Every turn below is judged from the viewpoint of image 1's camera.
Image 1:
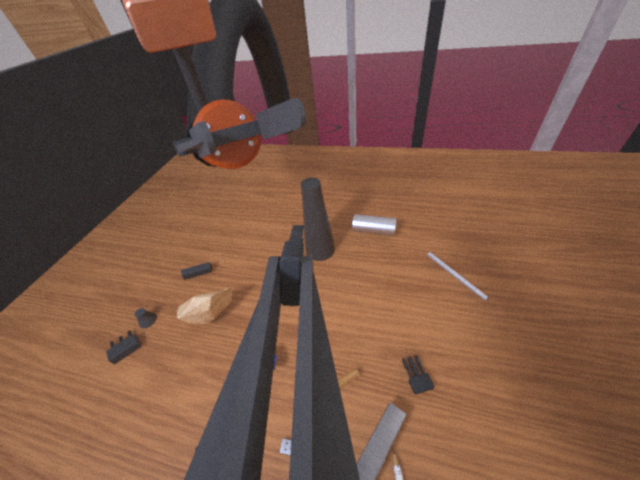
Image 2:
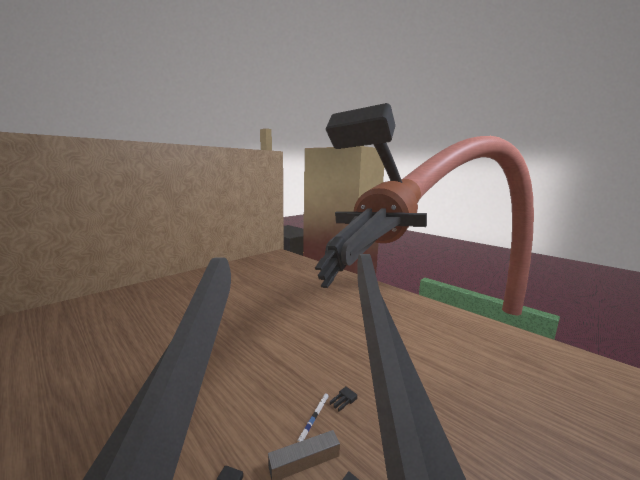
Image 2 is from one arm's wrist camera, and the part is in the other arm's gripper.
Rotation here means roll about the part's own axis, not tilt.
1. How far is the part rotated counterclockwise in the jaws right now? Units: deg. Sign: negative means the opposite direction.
-4
